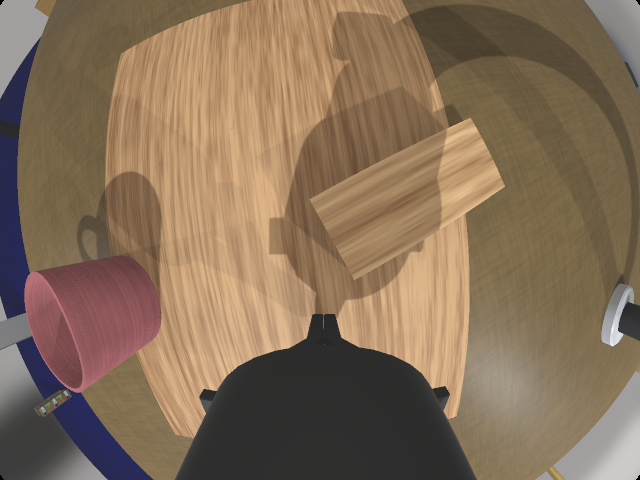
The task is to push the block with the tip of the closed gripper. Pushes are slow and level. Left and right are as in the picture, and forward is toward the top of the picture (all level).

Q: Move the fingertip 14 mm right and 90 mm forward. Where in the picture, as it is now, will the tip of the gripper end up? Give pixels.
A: [347, 176]

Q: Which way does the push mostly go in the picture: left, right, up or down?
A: up

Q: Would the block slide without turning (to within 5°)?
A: No

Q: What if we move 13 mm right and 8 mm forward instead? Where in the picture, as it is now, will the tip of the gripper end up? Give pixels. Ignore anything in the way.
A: [344, 312]

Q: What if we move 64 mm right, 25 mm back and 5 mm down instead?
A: [413, 348]

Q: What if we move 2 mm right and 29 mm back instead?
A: [325, 362]

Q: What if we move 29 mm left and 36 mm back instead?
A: [280, 369]
